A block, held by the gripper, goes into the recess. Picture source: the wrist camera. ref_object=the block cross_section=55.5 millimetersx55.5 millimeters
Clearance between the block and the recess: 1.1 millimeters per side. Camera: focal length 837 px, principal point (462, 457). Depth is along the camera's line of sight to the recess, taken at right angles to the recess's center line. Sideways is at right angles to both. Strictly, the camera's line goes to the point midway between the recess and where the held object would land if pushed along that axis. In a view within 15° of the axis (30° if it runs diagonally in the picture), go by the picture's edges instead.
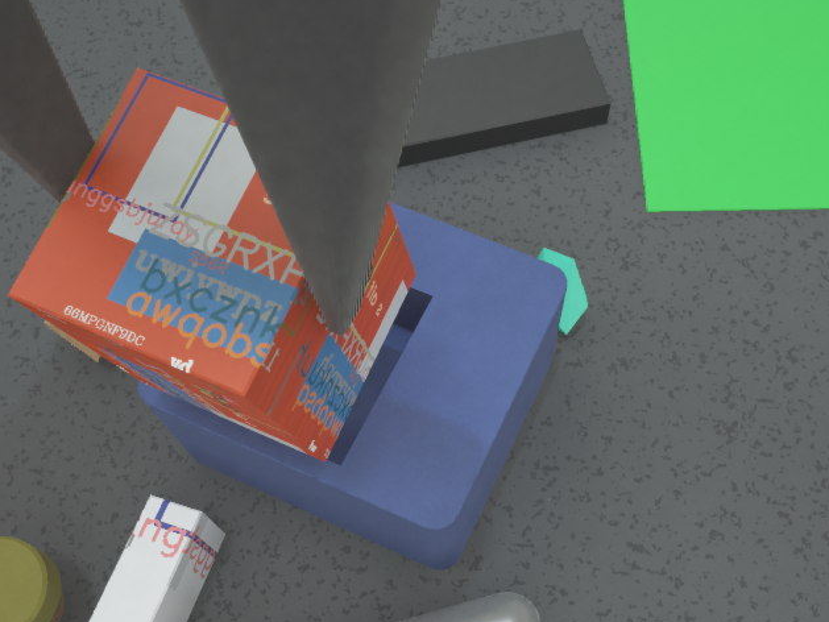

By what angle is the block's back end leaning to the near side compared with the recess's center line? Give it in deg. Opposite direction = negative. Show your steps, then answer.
If it were straight, the block would be seen about 32° from end-on
It's seen about 28° from end-on
Its back end leans 32 - 28 = 4° to the near side, so its leading end points to the far side
=> 4

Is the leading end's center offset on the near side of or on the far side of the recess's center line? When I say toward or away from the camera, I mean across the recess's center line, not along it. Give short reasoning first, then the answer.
Leading end at (280, 329), recess at (298, 339)
Gap along the axis ≈ 13.7 mm
Pushed straight in, it lands at (290, 353)
Its miss has a component of 10.2 px to the near side
Scale that way ≈ 3.1 px/mm
Offset = 10.2 / 3.1 = 3.3 mm
=> Near side

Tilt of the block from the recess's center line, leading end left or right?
Right

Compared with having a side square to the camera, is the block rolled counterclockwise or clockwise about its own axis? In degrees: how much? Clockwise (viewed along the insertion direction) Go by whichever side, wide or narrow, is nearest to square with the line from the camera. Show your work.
Across its leading end, its midline runs from (233, 422) to (325, 240)
Square to the camera, that would run from (199, 396) to (359, 263)
So it's rolled about 25° counterclockwise
=> 25° counterclockwise

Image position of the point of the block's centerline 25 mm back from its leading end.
(246, 291)

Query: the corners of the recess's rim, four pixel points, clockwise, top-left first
(260, 226), (433, 296), (340, 465), (157, 384)

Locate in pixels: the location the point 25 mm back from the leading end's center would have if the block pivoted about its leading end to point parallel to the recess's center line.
(258, 278)
